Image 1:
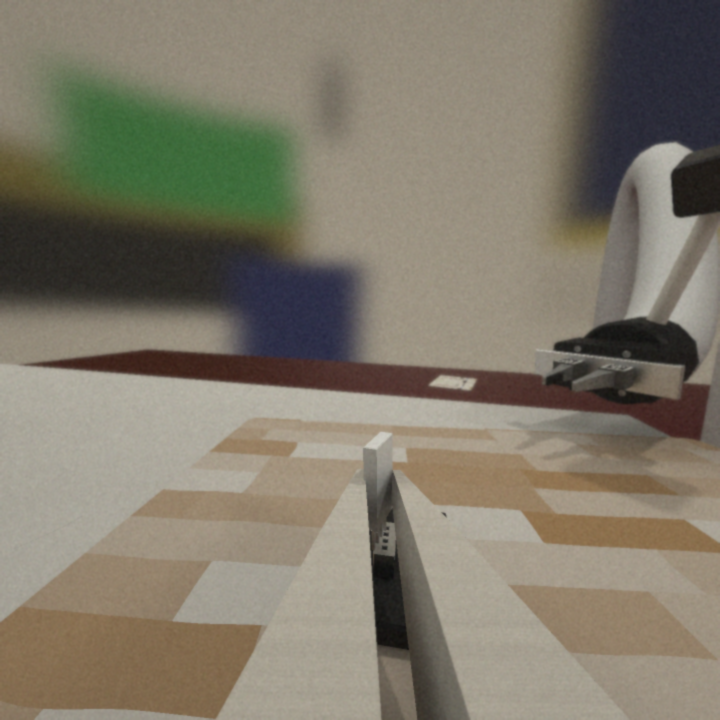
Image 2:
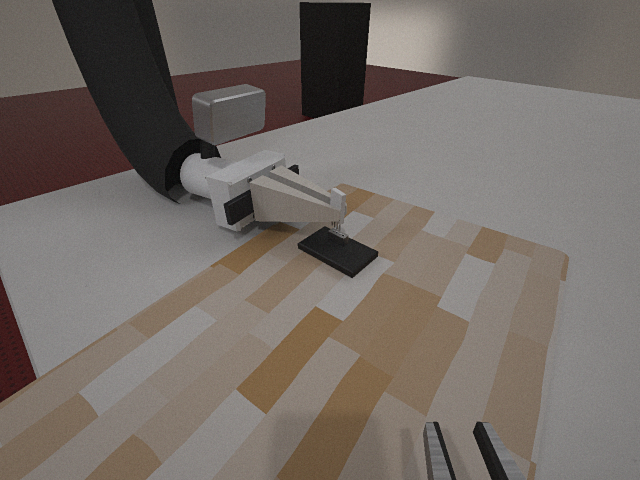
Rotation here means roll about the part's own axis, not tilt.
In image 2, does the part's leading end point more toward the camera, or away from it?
Away
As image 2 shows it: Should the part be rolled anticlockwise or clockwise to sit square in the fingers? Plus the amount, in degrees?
25° anticlockwise
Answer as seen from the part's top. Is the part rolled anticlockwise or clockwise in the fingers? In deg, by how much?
25° clockwise
